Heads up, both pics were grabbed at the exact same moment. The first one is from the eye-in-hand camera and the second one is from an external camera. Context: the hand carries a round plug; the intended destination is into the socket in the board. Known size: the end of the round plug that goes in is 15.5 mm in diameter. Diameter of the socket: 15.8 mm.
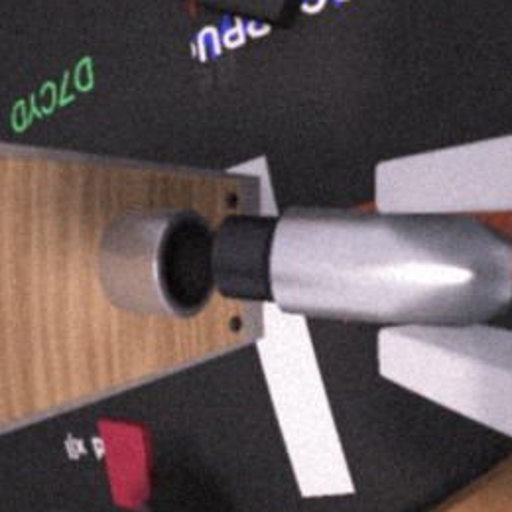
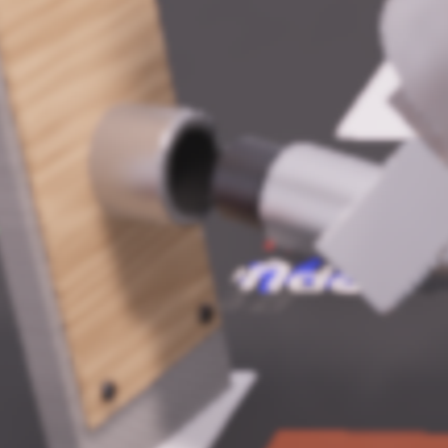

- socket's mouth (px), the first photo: (190, 264)
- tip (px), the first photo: (219, 255)
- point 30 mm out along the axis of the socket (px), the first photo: (336, 267)
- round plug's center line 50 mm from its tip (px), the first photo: (498, 273)
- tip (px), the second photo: (228, 175)
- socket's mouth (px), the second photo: (192, 169)
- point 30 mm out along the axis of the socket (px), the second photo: (336, 190)
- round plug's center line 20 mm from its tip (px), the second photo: (321, 204)
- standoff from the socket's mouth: 6.3 mm
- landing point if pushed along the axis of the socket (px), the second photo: (198, 171)
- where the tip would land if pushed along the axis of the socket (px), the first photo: (192, 255)

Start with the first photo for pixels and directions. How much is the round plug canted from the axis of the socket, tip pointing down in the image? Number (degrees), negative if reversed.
-3

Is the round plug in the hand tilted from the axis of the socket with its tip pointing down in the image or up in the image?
up

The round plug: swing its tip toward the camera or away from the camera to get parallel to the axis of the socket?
away

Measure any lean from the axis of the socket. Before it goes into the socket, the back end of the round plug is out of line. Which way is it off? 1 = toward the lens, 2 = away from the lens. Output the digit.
2

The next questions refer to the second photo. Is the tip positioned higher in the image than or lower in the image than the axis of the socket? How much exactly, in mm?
0.0 mm

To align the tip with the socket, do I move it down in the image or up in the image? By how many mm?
0.0 mm
